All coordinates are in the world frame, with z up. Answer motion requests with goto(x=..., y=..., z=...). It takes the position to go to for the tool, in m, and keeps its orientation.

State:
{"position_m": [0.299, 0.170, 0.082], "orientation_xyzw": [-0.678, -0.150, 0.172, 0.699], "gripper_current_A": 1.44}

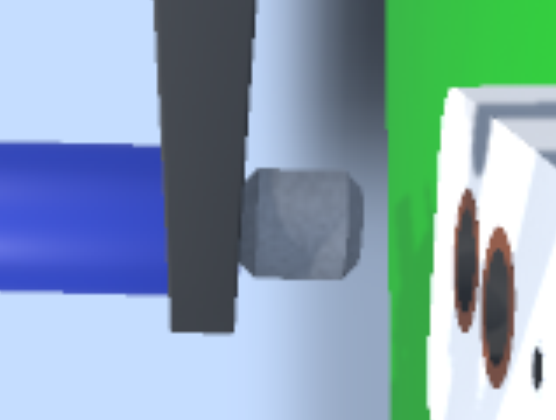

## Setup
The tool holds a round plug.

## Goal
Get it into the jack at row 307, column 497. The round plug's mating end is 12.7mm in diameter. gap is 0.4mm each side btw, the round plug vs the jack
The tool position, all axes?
[0.299, 0.170, 0.082]
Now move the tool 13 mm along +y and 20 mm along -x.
goto(x=0.279, y=0.183, z=0.082)
